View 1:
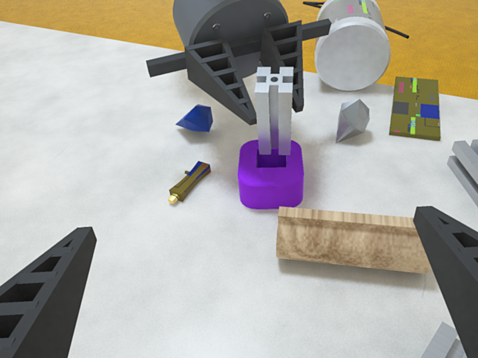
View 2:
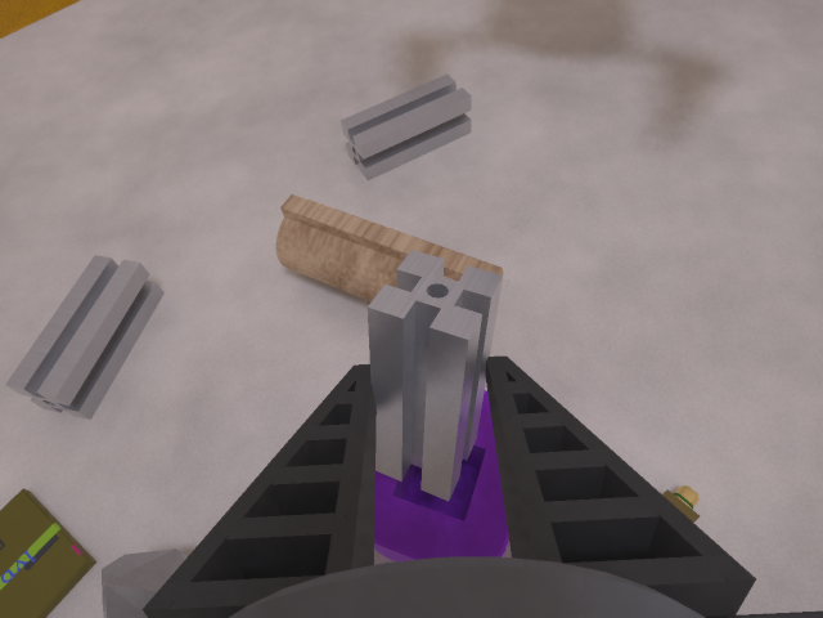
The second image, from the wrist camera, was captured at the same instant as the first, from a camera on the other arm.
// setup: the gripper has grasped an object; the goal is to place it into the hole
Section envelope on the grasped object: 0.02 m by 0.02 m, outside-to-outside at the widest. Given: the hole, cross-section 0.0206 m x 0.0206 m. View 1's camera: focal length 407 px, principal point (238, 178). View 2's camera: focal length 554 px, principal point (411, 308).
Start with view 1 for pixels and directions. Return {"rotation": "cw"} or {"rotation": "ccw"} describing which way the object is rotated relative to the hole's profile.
{"rotation": "cw"}

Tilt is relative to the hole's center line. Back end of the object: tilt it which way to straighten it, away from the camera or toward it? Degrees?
Away from the camera, 16°

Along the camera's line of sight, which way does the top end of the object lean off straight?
Toward the camera

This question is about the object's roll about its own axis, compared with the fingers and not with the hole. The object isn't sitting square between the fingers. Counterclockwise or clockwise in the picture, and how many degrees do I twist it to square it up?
Counterclockwise, 26°

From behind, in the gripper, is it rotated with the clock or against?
with

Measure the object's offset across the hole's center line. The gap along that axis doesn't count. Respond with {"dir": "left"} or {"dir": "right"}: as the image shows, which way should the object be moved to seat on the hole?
{"dir": "left"}

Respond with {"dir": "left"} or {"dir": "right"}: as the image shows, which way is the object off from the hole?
{"dir": "right"}

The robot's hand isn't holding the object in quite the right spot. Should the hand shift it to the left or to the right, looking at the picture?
It should shift it to the left.
